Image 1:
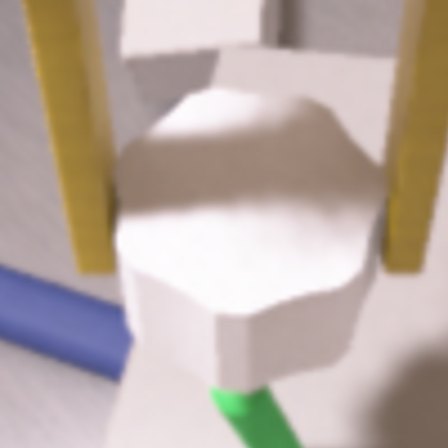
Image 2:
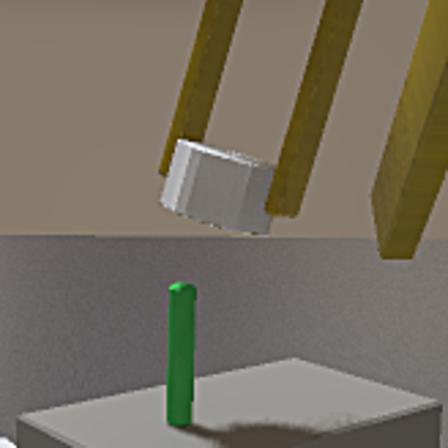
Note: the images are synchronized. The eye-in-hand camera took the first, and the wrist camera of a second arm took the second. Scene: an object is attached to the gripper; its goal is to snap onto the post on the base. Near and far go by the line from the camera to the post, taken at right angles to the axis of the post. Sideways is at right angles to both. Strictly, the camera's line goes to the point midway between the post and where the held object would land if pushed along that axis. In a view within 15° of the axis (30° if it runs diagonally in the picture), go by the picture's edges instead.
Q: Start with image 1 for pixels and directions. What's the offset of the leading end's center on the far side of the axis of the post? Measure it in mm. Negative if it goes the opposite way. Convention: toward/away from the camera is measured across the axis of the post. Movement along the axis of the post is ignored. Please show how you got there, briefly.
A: Image 1: leading end at (247,280), post at (236,386)
Image 2: leading end at (214,218), post at (182,285)
Let g be the gap along the axis, d the offset away from image 1's camera, and s the offset to the right in image 1
s ≈ 6.4 mm
In image 1 it looks 8.1 mm out along the axis: 0.41 g + 0.91 d - 0.05 s = 8.1
In image 2 it looks 14.8 mm out along the axis: 0.98 g + 0.19 d - 0.03 s = 14.8
Solving: g = 14.8 mm, d = 2.6 mm
Final answer: 2.6
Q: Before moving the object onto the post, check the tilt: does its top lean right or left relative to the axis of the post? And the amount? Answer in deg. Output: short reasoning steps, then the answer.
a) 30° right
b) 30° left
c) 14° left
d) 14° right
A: Leading end at (247,280)
10 mm back along its center line: (247,221)
If it were straight, that would be at (224,235)
The difference has a component of 26.9 px right
At about 10.87 px/mm, that's 26.9 / 10.87 = 2.5 mm
Its top leans asin(2.5 / 10) = 14° that way, so its leading end points left
Final answer: d
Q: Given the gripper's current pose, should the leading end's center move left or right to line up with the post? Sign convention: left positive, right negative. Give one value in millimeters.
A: 6.4
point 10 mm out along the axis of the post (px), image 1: (214,351)
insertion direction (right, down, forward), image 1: [0.21, 0.45, 0.87]
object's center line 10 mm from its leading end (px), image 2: (227,175)
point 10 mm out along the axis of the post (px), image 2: (183,240)
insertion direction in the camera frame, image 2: [-0.02, 0.99, 0.14]
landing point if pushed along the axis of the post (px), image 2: (213,284)
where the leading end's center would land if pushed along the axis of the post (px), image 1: (276,337)
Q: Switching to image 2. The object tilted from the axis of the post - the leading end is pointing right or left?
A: left
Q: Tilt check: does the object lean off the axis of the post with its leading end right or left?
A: left
